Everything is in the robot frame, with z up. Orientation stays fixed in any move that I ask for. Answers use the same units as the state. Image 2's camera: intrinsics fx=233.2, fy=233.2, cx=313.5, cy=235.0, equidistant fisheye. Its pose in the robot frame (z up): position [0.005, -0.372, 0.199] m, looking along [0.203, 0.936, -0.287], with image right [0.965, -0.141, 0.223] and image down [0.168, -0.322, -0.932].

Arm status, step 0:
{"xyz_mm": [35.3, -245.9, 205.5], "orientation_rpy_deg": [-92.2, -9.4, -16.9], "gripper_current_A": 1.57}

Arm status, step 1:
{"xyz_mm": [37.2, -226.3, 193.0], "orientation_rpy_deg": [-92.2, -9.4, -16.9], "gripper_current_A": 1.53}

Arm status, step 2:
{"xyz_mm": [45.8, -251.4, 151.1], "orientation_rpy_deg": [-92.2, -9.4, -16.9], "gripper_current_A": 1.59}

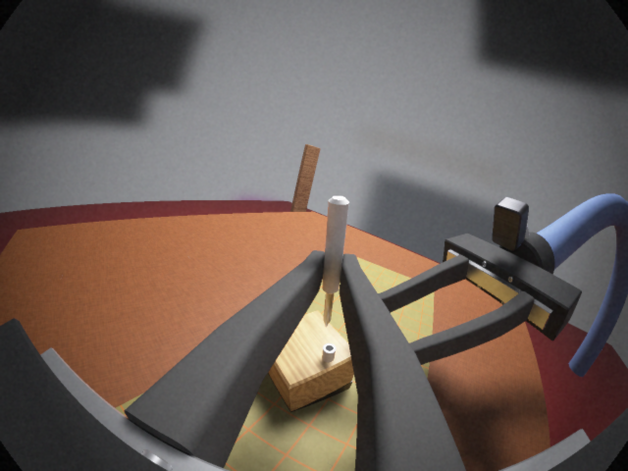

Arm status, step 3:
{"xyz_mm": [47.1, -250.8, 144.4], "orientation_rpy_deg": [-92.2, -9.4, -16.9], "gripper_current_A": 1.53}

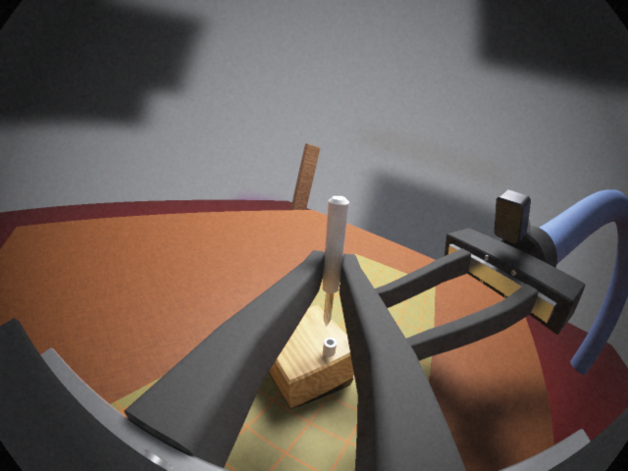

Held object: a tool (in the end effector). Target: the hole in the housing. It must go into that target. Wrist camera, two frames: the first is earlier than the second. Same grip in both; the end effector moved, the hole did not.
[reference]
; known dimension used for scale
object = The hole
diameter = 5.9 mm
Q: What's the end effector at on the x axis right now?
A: 47.1 mm
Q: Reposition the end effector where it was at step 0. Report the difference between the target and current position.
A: [-11.8, 4.9, 61.1]
